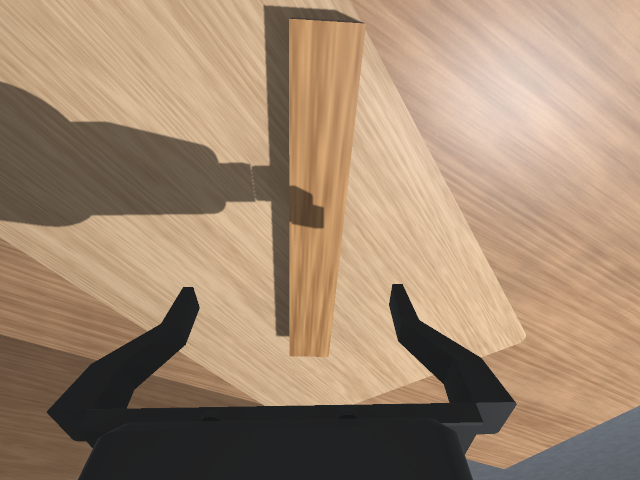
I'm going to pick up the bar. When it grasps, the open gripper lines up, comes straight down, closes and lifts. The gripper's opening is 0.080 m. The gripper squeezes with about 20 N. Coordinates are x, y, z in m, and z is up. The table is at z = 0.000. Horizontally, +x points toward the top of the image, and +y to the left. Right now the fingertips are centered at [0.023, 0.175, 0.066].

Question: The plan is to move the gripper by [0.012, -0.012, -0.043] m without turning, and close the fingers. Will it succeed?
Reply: No.

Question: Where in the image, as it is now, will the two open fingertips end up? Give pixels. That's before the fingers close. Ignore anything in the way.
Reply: [240, 217] and [401, 214]

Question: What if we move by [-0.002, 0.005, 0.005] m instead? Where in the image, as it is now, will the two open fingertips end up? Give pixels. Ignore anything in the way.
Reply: [182, 309] and [380, 306]

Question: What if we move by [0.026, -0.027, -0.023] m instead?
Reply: [263, 215] and [450, 212]

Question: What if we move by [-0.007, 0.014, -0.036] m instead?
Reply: [192, 257] and [348, 255]

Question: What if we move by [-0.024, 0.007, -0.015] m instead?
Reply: [202, 310] and [364, 307]

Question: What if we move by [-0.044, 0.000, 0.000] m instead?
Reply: [216, 361] and [379, 358]

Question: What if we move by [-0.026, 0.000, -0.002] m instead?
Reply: [210, 335] and [382, 332]

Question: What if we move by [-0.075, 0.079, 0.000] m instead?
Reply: [80, 397] and [228, 394]

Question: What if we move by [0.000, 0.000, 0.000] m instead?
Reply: [197, 297] and [391, 295]
